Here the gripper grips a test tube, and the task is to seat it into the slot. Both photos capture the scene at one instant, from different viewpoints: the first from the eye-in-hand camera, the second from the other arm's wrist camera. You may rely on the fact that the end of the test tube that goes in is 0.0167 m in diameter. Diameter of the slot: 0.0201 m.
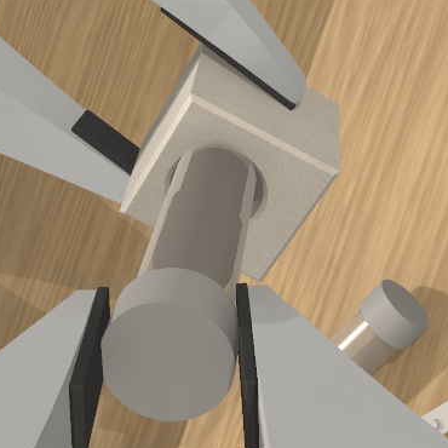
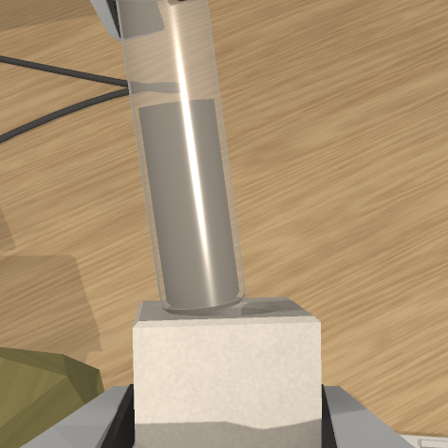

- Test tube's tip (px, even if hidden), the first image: (216, 176)
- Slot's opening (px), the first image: (215, 192)
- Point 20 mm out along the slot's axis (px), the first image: (205, 246)
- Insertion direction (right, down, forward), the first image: [0.10, -0.46, 0.88]
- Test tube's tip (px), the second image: (204, 304)
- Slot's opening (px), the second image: (225, 308)
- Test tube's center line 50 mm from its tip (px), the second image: (167, 42)
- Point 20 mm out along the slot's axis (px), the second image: (223, 207)
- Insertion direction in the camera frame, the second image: [0.02, 1.00, 0.05]
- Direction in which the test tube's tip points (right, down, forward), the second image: [0.13, 0.98, 0.13]
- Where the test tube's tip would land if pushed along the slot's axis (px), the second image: (204, 310)
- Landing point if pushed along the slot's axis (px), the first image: (216, 173)

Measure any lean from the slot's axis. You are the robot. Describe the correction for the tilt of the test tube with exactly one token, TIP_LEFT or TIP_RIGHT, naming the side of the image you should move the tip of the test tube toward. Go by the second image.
TIP_LEFT

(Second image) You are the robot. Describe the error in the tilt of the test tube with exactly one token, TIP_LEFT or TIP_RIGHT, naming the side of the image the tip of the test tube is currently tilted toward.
TIP_RIGHT

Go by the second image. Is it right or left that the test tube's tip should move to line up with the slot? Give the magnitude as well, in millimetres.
Right, 4.1 mm

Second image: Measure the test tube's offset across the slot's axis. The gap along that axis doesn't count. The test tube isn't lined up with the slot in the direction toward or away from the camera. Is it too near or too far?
Too near

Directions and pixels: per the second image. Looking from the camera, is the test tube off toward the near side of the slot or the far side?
Near side

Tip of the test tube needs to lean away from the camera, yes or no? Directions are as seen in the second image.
No

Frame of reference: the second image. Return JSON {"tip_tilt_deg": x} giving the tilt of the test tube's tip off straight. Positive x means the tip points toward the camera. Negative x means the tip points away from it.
{"tip_tilt_deg": -5}
